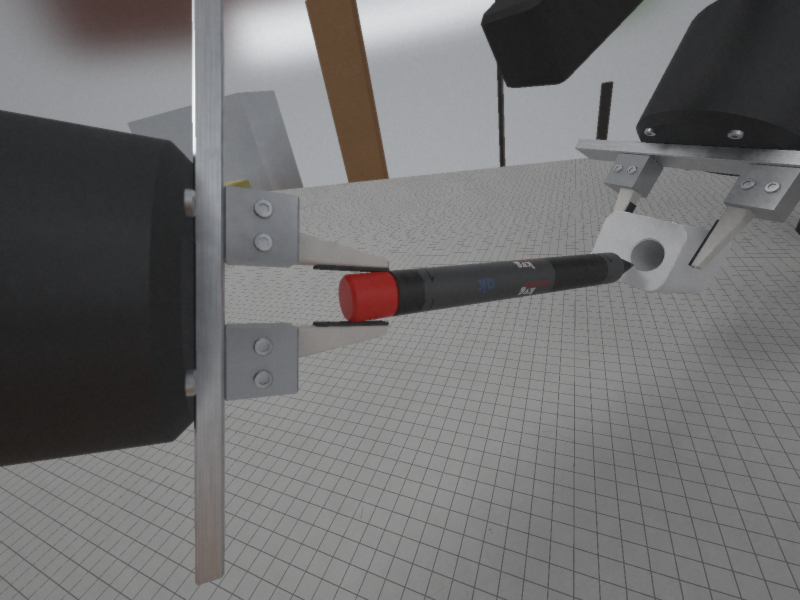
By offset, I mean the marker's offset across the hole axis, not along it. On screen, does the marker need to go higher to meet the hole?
Yes
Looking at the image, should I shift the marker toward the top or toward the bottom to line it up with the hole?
Shift it toward the top of the image.
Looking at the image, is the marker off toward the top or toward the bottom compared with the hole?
It's off toward the bottom of the image.
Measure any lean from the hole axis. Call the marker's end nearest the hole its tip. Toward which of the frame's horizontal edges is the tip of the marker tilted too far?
Toward the top edge
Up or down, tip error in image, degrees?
Up 7.0°
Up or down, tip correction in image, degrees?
Down 7.0°
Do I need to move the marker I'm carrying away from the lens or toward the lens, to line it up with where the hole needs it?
I need to move it toward the lens.
